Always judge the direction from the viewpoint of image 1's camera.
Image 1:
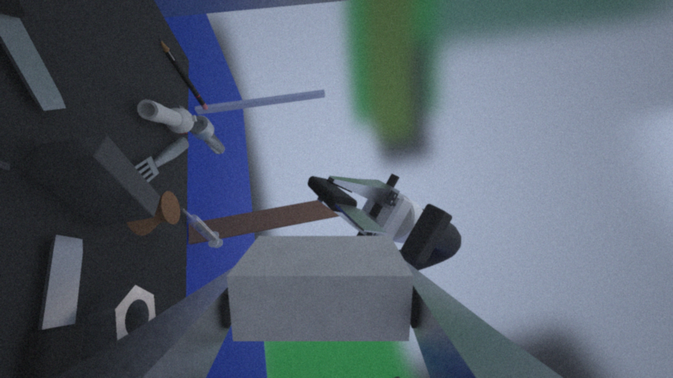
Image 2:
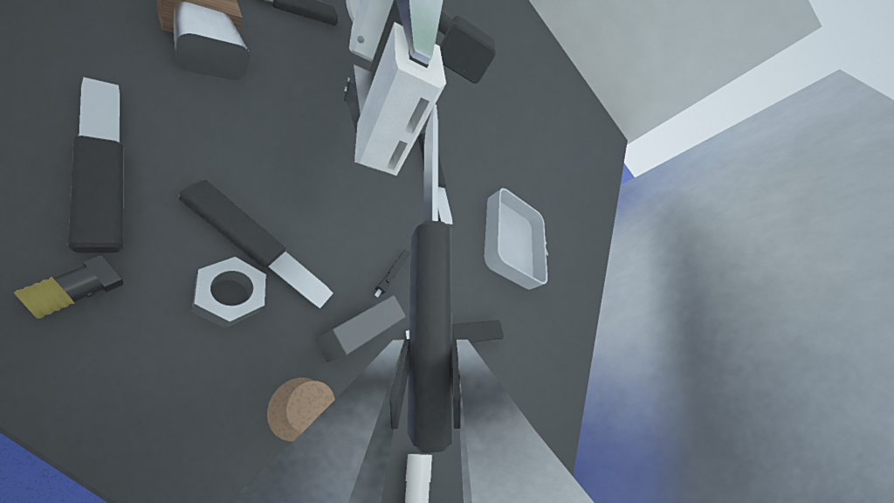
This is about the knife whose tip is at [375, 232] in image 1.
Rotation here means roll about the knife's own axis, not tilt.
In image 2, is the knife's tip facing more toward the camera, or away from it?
Away

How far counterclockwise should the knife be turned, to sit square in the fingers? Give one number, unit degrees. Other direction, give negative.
-14

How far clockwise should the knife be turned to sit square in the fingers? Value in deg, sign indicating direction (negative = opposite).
14
